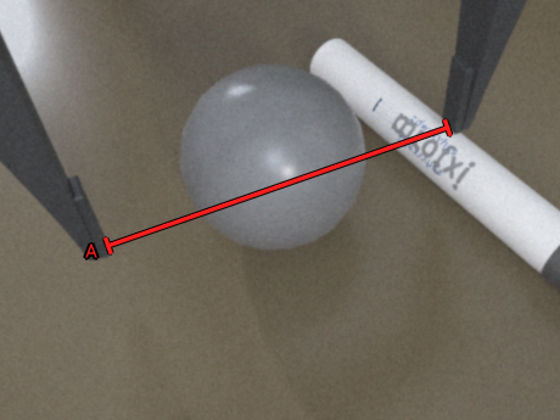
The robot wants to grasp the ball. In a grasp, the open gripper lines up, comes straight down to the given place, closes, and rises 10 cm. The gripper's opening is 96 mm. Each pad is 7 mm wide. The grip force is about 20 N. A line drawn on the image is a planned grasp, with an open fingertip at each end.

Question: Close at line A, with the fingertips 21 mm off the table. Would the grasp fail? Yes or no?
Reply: No
